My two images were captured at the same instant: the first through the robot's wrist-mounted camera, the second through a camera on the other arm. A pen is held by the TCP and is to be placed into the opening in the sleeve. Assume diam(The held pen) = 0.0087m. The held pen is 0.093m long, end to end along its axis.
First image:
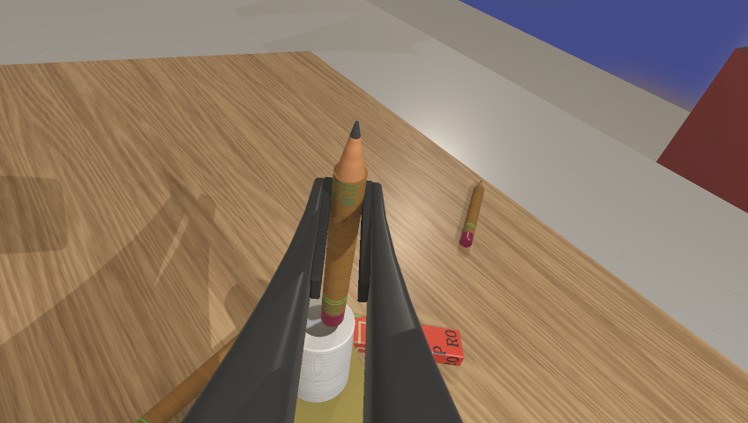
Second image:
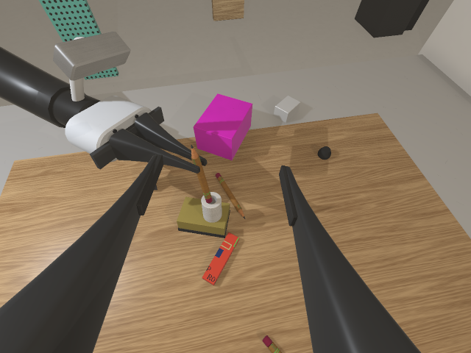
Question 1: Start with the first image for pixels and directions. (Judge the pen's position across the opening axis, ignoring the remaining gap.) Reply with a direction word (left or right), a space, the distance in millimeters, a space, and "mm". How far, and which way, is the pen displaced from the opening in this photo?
right 4.5 mm
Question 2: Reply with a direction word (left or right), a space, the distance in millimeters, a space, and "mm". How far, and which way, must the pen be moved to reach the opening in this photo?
left 4.5 mm
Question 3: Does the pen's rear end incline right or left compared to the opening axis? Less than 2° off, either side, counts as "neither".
neither
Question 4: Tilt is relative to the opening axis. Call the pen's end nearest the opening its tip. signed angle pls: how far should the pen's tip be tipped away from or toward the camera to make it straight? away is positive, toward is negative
-9°
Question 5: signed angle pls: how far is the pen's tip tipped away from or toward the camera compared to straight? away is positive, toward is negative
+9°
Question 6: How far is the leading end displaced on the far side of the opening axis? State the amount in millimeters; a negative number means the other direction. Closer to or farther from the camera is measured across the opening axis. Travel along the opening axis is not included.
-0.2
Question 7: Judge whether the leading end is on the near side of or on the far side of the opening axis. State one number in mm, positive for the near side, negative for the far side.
0.2
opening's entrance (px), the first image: [319, 320]
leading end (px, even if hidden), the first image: [332, 317]
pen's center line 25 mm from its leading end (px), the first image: [336, 281]
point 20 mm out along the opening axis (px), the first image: [321, 285]
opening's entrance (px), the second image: [211, 199]
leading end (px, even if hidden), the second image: [209, 201]
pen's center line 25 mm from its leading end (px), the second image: [205, 188]
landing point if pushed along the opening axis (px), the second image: [209, 202]
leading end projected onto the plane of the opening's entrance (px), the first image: [331, 321]
